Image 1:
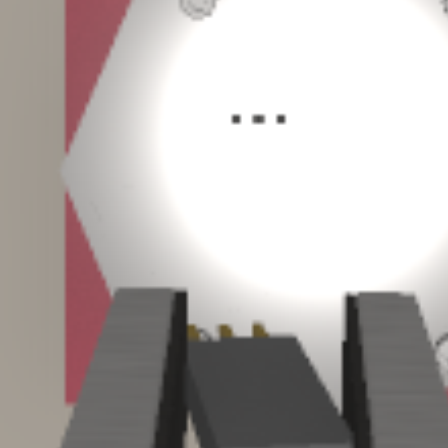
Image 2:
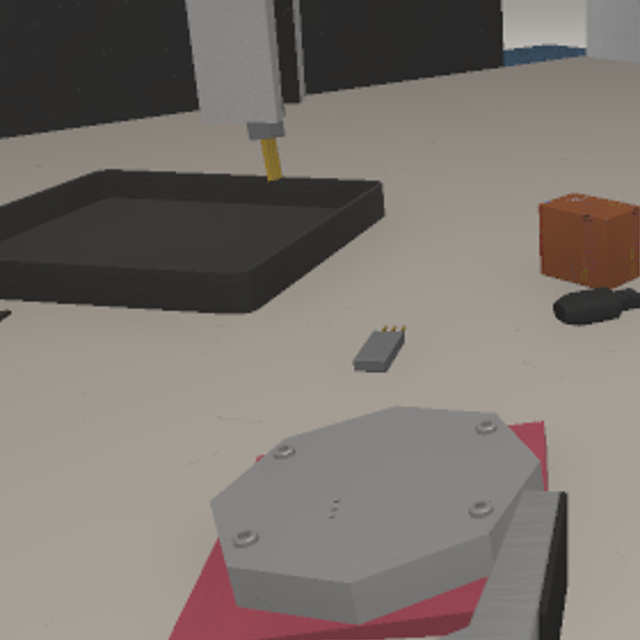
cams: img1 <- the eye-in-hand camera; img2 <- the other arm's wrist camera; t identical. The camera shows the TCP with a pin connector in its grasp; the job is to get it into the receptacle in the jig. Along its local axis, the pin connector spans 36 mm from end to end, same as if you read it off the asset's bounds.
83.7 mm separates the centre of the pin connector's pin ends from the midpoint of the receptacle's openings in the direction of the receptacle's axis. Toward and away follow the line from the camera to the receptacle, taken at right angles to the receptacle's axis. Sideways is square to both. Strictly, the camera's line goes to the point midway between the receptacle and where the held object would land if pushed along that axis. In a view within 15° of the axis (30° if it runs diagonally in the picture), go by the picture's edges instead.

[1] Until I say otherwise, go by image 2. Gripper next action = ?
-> Tilt the pin connector's back end 10° towards the camera, pivoting on its tip. Move the pin connector 0.0026 m left and 0.0036 m away from the camera. Then push it straight in.
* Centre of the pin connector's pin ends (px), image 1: (223, 329)
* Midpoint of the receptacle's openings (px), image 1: (258, 119)
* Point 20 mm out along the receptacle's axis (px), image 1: (256, 150)
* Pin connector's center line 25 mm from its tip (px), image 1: (265, 422)
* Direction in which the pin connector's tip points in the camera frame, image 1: [-0.15, -0.09, 0.98]
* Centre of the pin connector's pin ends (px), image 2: (275, 179)
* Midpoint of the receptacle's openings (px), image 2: (333, 508)
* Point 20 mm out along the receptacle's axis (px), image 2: (318, 436)
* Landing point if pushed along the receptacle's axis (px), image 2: (346, 513)
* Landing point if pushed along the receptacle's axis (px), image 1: (240, 140)
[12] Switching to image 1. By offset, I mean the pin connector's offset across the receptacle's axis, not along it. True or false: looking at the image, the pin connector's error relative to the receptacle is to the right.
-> False
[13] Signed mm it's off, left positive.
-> 2.8 mm
